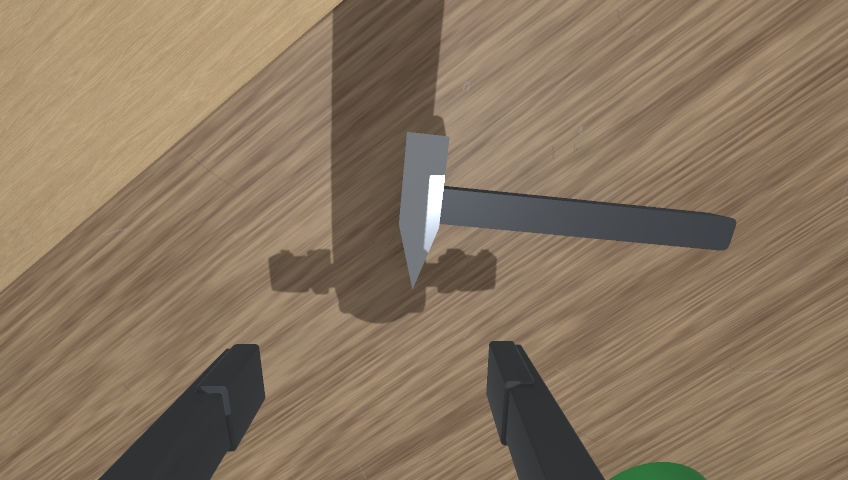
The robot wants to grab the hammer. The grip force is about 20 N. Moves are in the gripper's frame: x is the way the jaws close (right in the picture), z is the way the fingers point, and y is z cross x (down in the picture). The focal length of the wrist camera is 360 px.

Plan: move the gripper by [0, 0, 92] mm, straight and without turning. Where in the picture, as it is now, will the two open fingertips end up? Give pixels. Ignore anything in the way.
[332, 265] and [451, 264]

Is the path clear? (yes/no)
yes

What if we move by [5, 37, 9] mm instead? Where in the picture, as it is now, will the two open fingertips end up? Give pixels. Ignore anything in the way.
[302, 452] and [492, 447]

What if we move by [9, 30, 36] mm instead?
[331, 382] and [488, 380]

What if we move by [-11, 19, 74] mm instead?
[304, 313] and [433, 312]

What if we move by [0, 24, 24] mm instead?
[297, 387] and [470, 384]

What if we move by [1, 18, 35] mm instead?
[305, 358] and [468, 355]

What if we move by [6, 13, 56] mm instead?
[330, 320] and [472, 318]

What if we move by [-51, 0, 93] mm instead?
[235, 265] and [356, 264]

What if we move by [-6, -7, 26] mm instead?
[274, 308] and [457, 307]
